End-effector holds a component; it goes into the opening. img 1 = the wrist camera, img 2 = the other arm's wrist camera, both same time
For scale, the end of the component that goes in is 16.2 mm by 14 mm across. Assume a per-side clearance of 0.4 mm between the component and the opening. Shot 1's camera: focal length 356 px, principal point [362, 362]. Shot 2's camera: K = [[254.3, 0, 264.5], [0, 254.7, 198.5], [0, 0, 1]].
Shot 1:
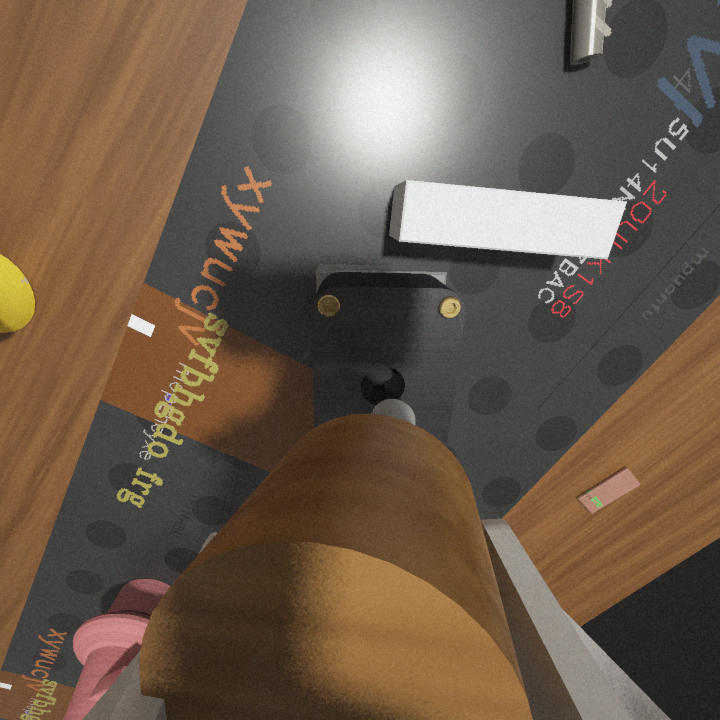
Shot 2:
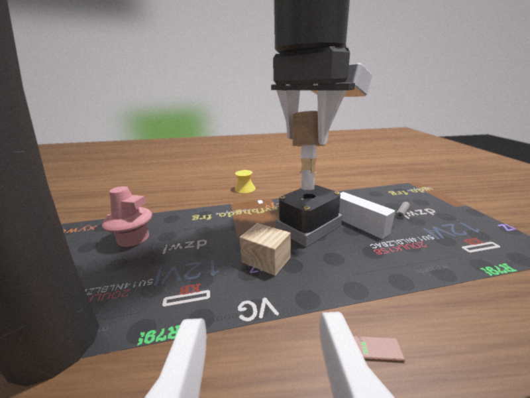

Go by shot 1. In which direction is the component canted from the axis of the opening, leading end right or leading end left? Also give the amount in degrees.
right, 9°

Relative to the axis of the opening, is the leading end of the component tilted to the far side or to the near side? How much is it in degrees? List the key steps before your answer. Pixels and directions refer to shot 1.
Leading end at [392, 420]
50 mm back along its center line: [369, 515]
If it were straight, that would be at [425, 570]
The difference has a component of 52.9 px to the near side
At about 4.06 px/mm, that's 52.9 / 4.06 = 13.0 mm
Its rear end leans asin(13.0 / 50) = 15° that way, so its leading end points to the far side
Answer: far side, 15°

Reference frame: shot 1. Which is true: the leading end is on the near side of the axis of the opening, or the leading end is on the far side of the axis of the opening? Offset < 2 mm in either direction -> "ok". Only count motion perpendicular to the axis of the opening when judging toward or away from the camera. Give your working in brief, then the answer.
Shot 1: leading end at [392, 420], opening at [382, 386]
Shot 2: leading end at [307, 189], opening at [309, 196]
Let g be the gap along the axis, d the offset away from shot 1's camera, and s the offset to the right in shot 1
s ≈ 0.9 mm
In shot 1 it looks 10.7 mm out along the axis: 0.46 g + 0.89 d - 0.01 s = 10.7
In shot 2 it looks 7.5 mm out along the axis: 0.91 g - 0.37 d - 0.18 s = 7.5
Solving: g = 11.0 mm, d = 6.3 mm
Answer: far side

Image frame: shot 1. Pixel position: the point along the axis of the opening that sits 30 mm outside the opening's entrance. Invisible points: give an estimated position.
[393, 440]

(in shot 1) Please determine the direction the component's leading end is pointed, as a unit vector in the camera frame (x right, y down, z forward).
[0.16, -0.17, 0.97]

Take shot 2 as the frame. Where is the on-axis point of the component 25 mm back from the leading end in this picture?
[308, 166]

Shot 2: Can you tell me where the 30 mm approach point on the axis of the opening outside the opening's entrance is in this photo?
[310, 171]

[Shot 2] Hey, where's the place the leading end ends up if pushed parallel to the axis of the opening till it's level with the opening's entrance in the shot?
[307, 198]

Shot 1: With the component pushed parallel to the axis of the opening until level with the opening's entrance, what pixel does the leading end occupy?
[389, 402]
